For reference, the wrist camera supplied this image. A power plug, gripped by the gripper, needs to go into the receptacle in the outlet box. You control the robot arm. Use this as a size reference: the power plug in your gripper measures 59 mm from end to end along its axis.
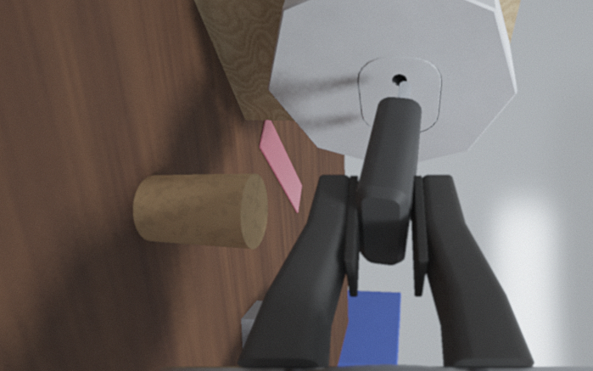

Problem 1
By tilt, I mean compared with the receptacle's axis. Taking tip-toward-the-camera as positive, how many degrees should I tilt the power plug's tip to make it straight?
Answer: 6 degrees

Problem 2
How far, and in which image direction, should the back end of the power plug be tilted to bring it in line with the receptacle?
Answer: 5° to the right

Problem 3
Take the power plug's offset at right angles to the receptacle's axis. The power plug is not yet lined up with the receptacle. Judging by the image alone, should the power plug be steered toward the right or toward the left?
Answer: Toward the left

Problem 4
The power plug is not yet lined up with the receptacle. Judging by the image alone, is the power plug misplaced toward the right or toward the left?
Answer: Toward the right

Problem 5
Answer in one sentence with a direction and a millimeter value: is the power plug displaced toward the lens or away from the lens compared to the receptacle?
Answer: It is displaced 5.2 mm toward the lens.

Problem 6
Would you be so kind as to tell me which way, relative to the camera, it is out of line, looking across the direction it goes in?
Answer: Toward the camera
